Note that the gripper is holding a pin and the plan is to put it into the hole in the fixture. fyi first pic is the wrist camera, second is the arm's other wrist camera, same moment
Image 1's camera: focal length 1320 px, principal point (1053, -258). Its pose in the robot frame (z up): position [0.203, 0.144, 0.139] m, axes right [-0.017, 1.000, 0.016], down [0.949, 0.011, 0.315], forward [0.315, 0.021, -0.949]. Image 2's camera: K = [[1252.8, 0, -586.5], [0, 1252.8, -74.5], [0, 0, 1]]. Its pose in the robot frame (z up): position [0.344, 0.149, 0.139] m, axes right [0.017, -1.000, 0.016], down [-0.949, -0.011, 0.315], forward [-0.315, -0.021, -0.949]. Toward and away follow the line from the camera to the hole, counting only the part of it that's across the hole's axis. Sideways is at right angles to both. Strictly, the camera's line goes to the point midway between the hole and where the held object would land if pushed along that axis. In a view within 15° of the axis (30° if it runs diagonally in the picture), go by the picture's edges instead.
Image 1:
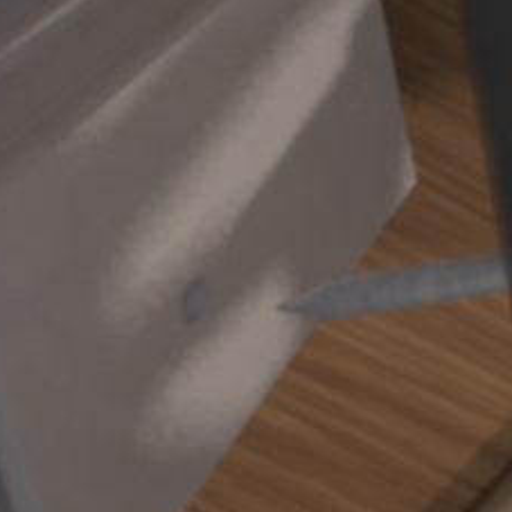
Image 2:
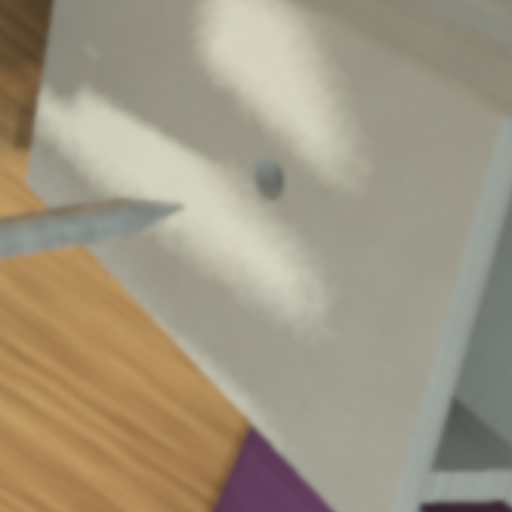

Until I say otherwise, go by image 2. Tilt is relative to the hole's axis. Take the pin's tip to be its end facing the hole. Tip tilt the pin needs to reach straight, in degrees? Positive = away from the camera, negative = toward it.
+4.8°
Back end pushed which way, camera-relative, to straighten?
Toward the camera.
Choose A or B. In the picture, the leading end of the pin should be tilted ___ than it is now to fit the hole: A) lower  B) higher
A
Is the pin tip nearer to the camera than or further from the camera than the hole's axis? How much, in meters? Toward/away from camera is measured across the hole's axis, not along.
nearer, 0.002 m
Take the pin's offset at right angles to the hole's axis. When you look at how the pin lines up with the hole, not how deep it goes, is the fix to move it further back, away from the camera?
Yes
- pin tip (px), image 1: (278, 308)
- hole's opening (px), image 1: (195, 300)
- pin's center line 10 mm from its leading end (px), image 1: (388, 289)
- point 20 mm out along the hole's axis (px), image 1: (419, 294)
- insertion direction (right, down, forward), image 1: [-1.00, 0.02, -0.01]
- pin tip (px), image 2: (182, 206)
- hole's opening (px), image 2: (268, 177)
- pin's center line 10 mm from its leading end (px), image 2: (68, 226)
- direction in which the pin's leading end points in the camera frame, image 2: [0.98, -0.18, -0.04]
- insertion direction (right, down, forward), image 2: [1.00, -0.02, 0.01]
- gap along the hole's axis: 0.009 m
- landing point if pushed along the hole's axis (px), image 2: (285, 203)
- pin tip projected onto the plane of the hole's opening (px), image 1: (174, 310)
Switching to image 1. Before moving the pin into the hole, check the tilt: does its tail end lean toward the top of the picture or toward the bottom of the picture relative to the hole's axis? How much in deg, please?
up, 7.1°
